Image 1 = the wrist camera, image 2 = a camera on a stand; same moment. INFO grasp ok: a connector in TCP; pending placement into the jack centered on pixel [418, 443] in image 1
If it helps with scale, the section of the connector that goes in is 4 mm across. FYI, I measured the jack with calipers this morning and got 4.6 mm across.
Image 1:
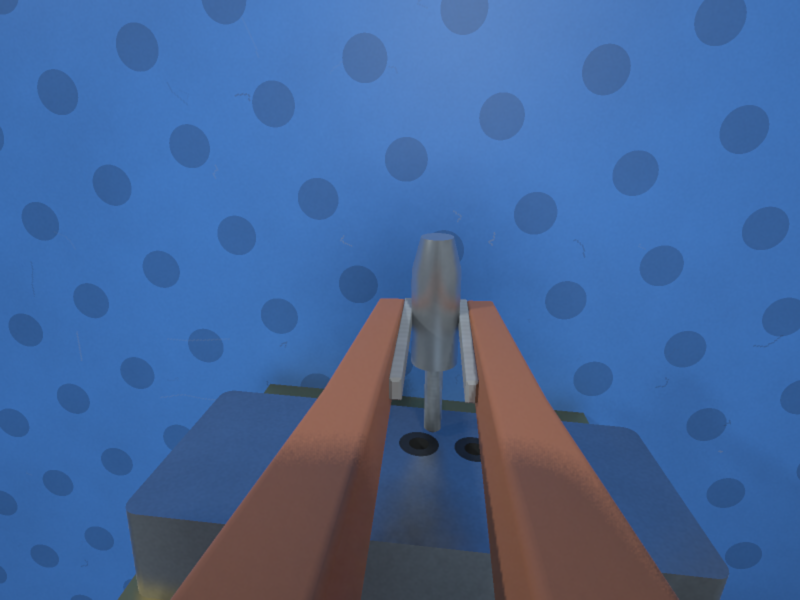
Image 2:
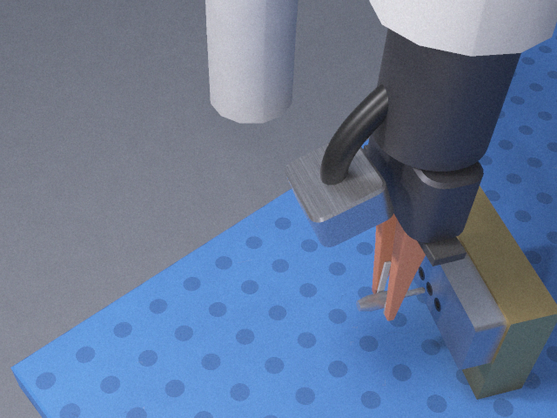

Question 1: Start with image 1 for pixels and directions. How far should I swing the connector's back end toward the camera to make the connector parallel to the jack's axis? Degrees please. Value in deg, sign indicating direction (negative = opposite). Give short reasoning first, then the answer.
Leading end at [432, 428]
30 mm back along its center line: [435, 310]
If it were straight, that would be at [443, 308]
The difference has a component of 1.7 px toward the camera
At about 1.55 px/mm, that's 1.7 / 1.55 = 1.1 mm
Its back end leans asin(1.1 / 30) = 2° that way, so its leading end points away from the camera
=> -2
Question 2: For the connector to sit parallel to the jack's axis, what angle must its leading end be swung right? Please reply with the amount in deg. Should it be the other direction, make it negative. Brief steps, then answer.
Leading end at [432, 428]
30 mm back along its center line: [435, 310]
If it were straight, that would be at [443, 308]
The difference has a component of 7.7 px left
At about 4.68 px/mm, that's 7.7 / 4.68 = 1.6 mm
Its back end leans asin(1.6 / 30) = 3° that way, so its leading end points right
=> -3
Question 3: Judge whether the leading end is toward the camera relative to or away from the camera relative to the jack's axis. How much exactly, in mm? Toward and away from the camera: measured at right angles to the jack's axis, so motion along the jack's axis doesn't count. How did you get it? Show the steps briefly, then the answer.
Image 1: leading end at [432, 428], jack at [418, 443]
Image 2: leading end at [424, 289], jack at [429, 288]
Let g be the gap along the axis, d the offset away from image 1's camera, and s the offset to the right in image 1
s ≈ 2.8 mm
In image 1 it looks 3.7 mm out along the axis: 0.82 g + 0.58 d - 0.01 s = 3.7
In image 2 it looks -0.2 mm across the axis (down is positive): 0.53 d - 0.85 s = -0.2
Solving: g = 1.6 mm, d = 4.1 mm
=> away, 4.1 mm
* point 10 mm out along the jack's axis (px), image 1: [422, 405]
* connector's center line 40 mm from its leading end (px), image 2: [367, 303]
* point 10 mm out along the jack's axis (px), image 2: [414, 292]
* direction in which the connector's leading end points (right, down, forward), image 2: [0.95, -0.20, 0.25]
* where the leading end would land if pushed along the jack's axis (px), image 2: [426, 289]
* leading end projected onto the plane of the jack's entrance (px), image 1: [431, 434]
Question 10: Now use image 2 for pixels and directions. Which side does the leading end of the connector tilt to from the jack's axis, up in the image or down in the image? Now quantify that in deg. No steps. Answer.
up, 2°
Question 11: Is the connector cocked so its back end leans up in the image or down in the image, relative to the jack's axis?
down
